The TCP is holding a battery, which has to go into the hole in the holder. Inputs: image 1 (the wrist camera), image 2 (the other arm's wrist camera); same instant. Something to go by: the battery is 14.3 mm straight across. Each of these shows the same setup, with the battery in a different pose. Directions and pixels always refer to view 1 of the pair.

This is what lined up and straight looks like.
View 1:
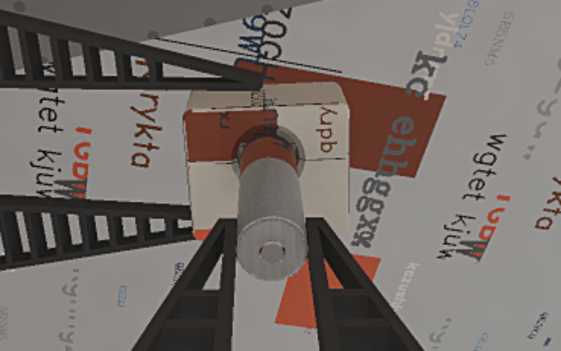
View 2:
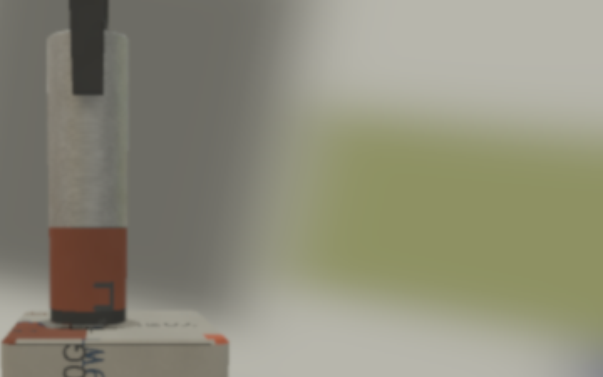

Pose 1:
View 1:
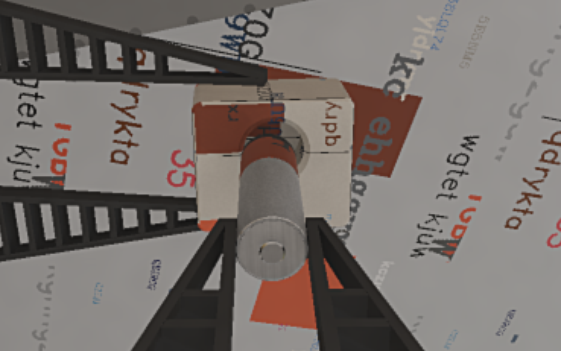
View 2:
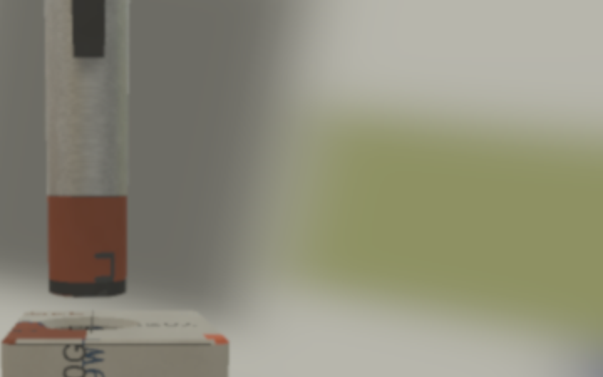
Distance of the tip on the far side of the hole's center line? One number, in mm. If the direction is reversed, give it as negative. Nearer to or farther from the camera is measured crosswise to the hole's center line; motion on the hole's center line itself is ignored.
-0.4
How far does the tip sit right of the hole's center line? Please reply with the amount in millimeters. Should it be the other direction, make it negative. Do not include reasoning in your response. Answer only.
-1.9
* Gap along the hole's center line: 5.7 mm

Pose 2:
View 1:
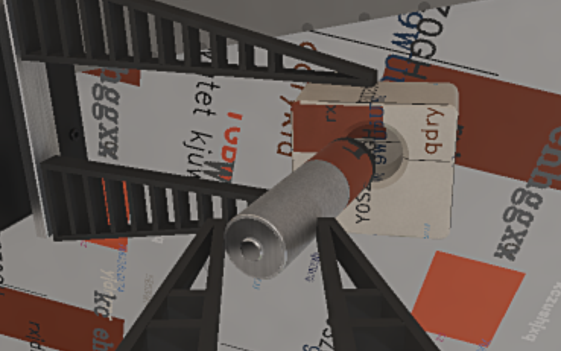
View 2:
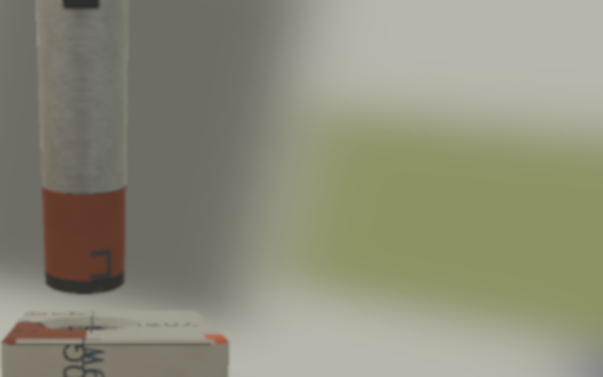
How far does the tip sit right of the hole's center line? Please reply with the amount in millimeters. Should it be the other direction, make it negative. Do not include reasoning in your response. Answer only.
-4.6
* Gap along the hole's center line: 7.9 mm
